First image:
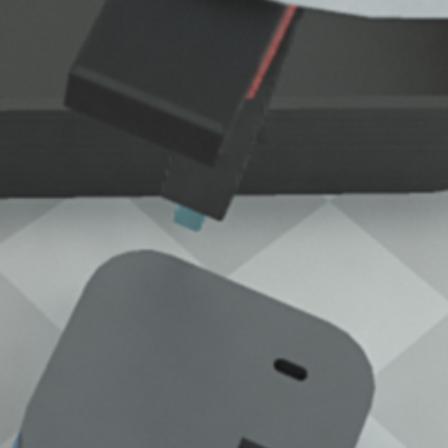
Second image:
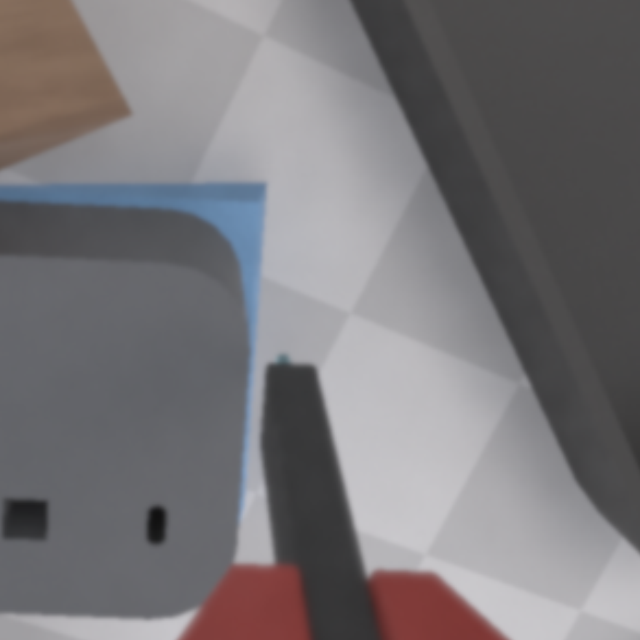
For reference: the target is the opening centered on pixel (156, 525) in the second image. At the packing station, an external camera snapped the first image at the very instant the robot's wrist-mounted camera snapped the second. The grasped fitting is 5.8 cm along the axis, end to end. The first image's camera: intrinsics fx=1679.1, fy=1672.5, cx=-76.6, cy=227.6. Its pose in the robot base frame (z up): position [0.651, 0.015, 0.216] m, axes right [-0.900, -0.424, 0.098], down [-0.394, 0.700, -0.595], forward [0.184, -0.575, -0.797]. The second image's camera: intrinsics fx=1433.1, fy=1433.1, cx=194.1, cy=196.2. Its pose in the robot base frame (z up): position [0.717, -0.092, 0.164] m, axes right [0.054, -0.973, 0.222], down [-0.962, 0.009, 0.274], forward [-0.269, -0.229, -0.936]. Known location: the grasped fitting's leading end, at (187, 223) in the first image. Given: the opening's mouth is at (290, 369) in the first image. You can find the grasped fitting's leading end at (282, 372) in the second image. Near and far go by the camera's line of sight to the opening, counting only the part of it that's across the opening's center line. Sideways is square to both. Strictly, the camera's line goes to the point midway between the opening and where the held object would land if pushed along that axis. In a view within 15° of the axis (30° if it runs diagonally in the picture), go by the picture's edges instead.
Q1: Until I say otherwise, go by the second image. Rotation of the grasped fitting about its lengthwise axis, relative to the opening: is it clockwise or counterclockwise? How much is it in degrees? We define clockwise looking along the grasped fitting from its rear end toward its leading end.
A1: 0°
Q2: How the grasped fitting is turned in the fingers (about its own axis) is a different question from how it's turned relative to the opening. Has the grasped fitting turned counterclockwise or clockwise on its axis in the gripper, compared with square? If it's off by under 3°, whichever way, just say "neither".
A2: neither
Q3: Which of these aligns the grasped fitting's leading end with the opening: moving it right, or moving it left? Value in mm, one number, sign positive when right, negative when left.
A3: -14.2
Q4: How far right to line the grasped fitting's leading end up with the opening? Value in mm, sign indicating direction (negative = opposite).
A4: -14.2
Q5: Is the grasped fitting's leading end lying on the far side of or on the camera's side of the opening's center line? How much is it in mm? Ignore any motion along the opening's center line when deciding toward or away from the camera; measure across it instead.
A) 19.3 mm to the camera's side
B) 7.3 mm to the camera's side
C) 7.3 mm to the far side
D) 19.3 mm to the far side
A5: A
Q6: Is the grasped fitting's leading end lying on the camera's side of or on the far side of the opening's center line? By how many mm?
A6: camera's side, 19.3 mm
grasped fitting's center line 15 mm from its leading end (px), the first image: (204, 173)
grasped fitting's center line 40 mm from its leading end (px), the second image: (318, 578)
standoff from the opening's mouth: 5.1 mm
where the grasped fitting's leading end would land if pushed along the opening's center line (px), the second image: (278, 353)
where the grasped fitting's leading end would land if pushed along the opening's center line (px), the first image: (181, 238)
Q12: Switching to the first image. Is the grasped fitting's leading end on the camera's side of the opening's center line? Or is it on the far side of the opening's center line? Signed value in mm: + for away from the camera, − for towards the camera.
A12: 11.9
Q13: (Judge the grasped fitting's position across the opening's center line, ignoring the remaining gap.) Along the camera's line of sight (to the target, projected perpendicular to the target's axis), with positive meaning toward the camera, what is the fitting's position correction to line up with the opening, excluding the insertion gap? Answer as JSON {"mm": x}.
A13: {"mm": 11.9}
